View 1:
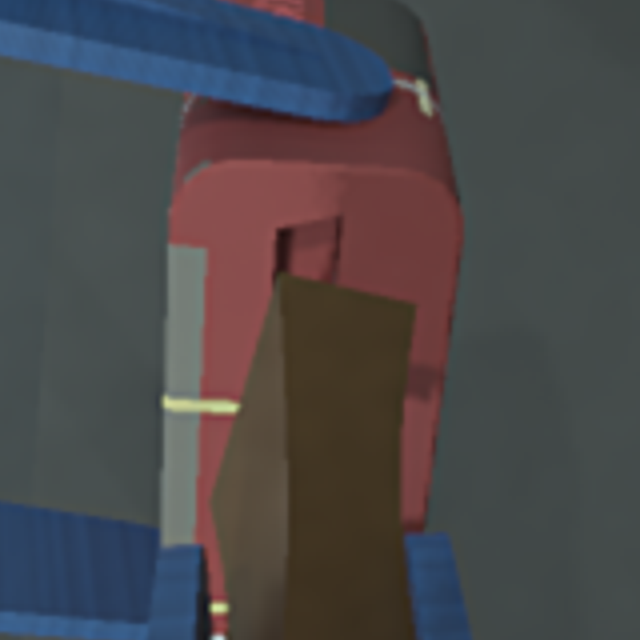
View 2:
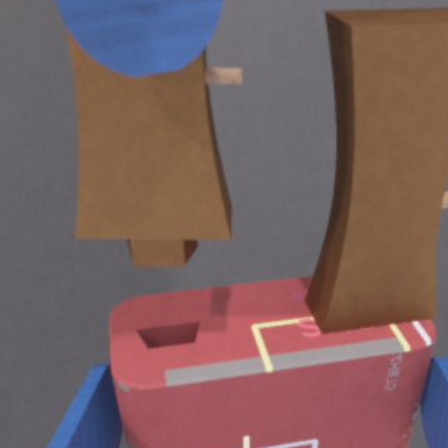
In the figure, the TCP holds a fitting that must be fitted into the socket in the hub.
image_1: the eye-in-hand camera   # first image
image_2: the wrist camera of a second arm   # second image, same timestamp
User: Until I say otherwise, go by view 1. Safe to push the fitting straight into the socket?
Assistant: No. Twist the fitting 11 degrees anticlockwise, as seen from its rear end. Then push it straight in.
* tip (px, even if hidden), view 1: (308, 363)
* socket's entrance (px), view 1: (305, 270)
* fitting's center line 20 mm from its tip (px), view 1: (310, 495)
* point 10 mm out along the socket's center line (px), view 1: (306, 321)
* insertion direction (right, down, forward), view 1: [0.00, -0.55, 0.83]
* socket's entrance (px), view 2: (169, 335)
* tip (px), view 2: (161, 257)
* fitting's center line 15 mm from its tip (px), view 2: (153, 177)
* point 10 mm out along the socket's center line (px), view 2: (165, 293)
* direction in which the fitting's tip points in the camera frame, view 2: [-0.03, 0.79, 0.61]
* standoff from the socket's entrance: 17.6 mm
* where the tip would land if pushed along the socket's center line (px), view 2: (170, 335)
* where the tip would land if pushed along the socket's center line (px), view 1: (305, 270)
